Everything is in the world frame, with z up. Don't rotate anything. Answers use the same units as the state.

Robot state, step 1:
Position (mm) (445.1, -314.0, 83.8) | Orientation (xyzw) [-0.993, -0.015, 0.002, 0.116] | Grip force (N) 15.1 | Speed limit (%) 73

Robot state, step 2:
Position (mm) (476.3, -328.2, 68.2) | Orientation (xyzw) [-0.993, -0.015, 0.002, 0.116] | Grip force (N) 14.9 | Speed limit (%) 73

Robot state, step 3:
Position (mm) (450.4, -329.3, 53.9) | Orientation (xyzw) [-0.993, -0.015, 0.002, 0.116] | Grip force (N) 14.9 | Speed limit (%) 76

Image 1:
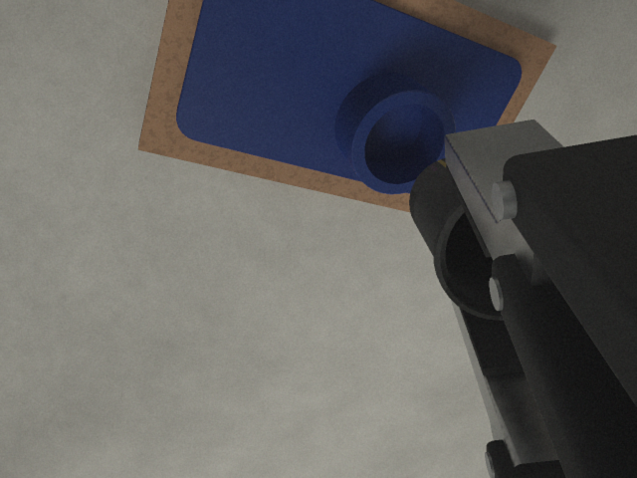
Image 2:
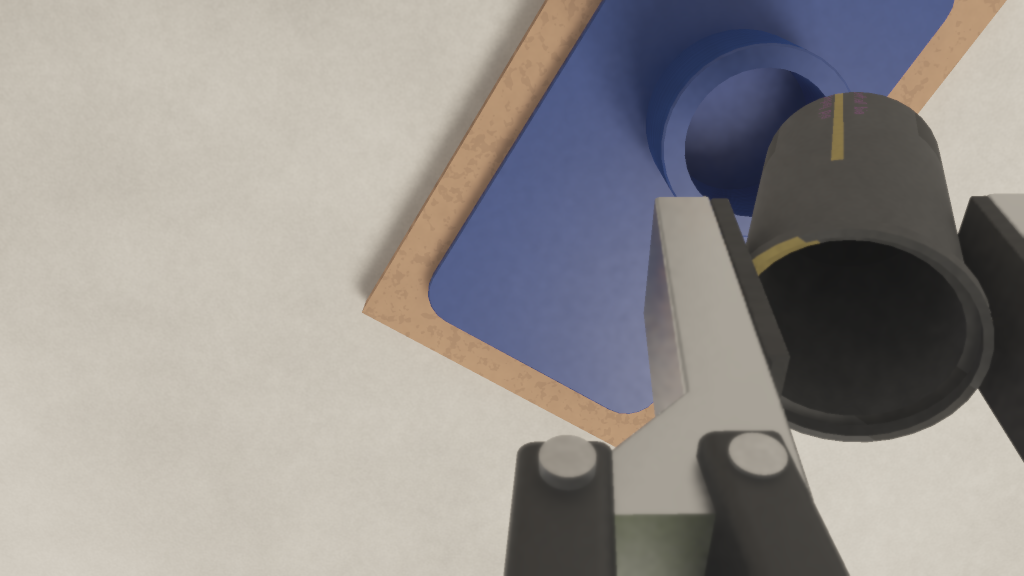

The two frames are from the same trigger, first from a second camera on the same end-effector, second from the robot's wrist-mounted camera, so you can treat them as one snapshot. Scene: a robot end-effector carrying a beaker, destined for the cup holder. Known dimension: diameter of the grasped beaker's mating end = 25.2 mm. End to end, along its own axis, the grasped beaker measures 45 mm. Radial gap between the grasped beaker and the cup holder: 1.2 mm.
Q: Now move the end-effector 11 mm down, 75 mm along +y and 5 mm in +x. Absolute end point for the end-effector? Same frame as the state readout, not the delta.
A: (455.4, -254.3, 42.9)
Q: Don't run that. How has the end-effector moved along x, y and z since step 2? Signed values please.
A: (-25.9, -1.1, -14.3)
